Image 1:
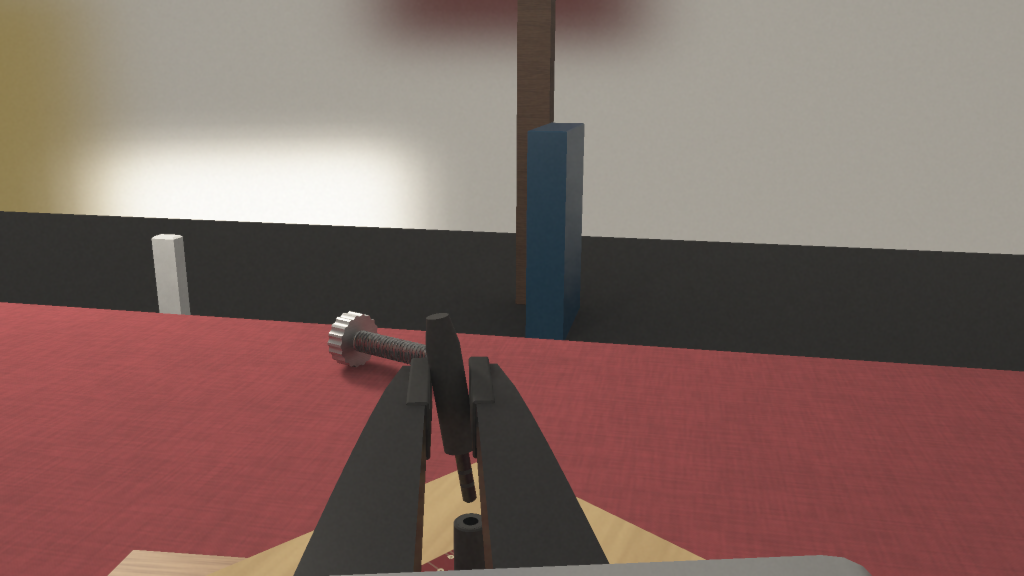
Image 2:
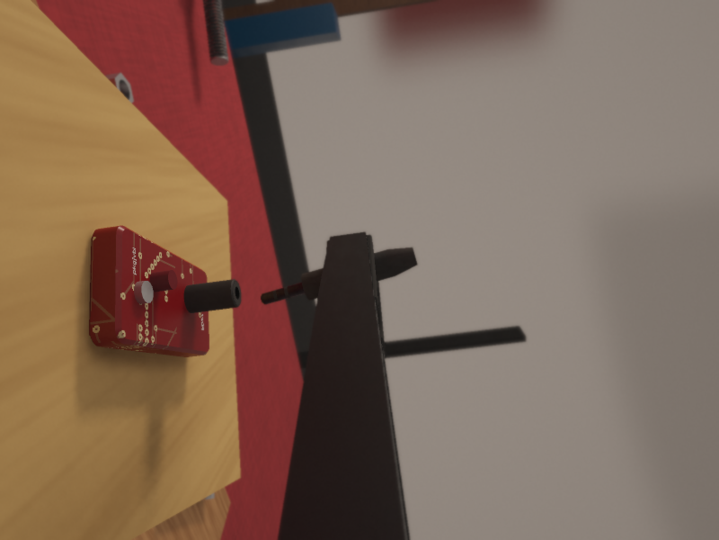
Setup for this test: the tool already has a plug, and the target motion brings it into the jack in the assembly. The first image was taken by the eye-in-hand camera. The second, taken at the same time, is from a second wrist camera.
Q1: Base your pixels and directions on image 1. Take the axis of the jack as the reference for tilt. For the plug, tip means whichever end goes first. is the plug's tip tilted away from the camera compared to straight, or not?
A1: no
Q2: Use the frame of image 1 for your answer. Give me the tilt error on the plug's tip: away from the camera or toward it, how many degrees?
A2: Toward the camera, 2°
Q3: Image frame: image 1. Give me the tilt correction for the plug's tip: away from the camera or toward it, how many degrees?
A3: Away from the camera, 2°
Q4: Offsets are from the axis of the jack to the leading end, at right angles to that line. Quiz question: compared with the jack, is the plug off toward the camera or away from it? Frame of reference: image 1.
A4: Toward it
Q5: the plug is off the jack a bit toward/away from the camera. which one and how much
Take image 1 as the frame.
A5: toward, 5.1 mm
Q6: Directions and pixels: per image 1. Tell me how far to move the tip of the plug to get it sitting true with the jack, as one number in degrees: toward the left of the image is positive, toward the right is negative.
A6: 9°
